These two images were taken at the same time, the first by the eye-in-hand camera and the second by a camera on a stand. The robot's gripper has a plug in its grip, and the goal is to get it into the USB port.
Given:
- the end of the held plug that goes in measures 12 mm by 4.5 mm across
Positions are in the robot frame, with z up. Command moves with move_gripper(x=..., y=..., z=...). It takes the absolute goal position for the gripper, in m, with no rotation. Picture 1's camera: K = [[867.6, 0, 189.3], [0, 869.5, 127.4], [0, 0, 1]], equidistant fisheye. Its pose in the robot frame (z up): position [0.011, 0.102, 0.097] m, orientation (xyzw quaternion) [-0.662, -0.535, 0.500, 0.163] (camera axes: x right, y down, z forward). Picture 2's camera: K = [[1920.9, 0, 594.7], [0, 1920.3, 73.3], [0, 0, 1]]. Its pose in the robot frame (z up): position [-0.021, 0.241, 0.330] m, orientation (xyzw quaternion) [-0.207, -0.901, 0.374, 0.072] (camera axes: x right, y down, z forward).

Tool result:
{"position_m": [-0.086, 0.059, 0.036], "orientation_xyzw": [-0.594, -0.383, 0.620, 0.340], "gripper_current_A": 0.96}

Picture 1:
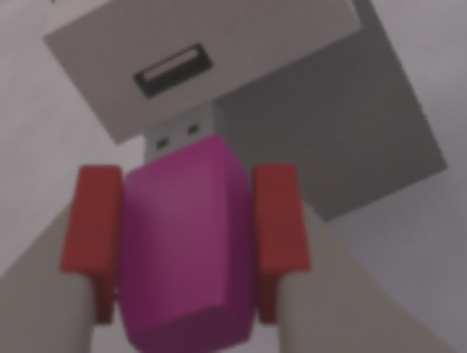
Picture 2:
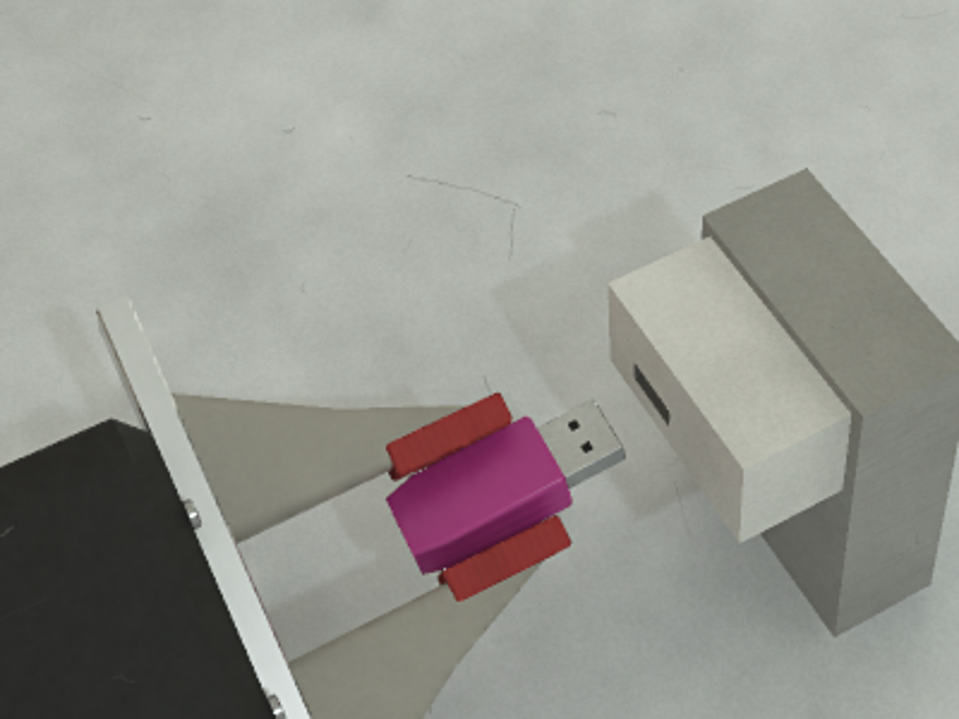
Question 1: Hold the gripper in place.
move_gripper(x=-0.086, y=0.059, z=0.036)

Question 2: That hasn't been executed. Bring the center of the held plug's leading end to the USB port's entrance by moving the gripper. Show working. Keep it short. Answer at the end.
Now at [-0.086, 0.059, 0.036]
Move by [-0.009, 0.000, 0.005]
x: -0.086 - 0.009 = -0.095
y: 0.059 + 0.000 = 0.059
z: 0.036 + 0.005 = 0.041
Answer: move_gripper(x=-0.095, y=0.059, z=0.041)
